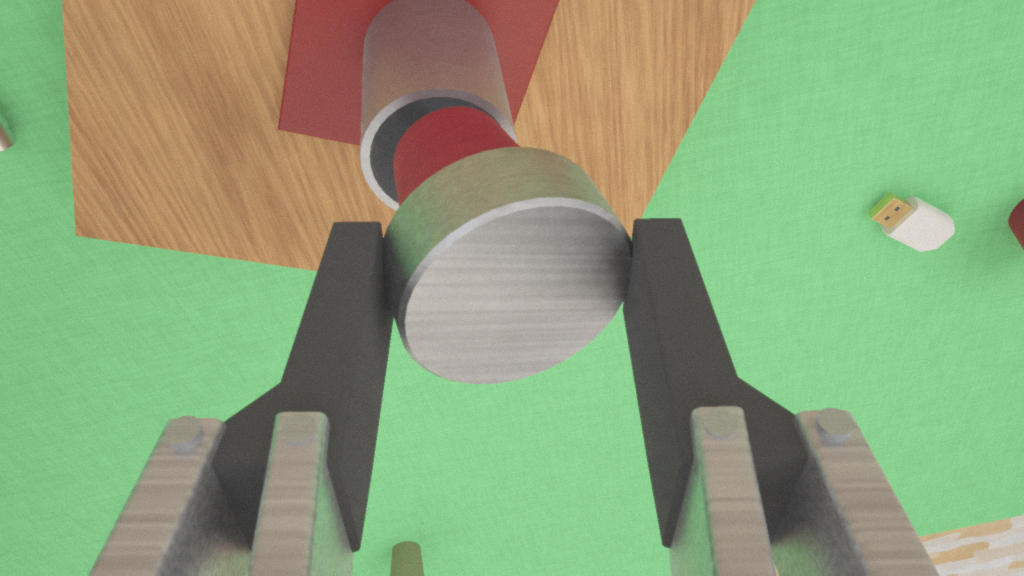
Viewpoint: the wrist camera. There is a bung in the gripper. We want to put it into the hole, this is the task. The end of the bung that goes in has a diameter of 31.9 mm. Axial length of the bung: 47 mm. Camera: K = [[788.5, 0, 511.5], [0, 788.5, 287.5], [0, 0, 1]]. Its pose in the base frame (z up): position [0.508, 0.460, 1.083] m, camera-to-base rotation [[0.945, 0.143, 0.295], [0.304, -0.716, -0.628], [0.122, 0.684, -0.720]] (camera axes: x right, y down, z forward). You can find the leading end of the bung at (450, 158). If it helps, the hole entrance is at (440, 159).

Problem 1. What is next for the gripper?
Swing the bung's rear end 12.1 deg left, pivoting on its leading end. Shift the bung 0.0023 m left and 0.0060 m away from the camera. Then slide it straight in.

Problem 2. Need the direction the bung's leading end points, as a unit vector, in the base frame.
[-0.20, -0.05, -0.98]

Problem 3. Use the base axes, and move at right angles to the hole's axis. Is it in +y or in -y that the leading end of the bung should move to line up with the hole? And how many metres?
0.0064 m -y

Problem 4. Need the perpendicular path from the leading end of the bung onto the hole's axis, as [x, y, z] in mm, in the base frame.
[-0.1, -6.4, 0.0]

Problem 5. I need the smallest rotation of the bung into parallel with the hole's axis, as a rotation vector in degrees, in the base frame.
[3, -12, 0]
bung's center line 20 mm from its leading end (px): (477, 213)
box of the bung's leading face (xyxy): [393, 106, 505, 205]
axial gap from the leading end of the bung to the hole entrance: 0.0089 m
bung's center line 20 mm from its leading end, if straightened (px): (457, 214)
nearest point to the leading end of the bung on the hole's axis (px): (442, 181)
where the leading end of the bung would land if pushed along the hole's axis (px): (447, 135)
